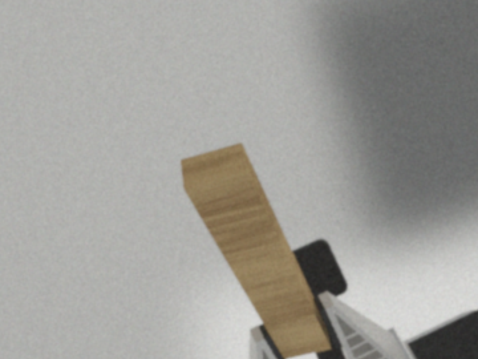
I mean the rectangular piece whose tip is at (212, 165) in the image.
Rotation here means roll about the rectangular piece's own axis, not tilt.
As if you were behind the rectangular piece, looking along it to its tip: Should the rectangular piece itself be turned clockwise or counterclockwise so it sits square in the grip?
clockwise
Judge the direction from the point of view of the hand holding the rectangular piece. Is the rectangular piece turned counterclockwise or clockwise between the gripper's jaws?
counterclockwise
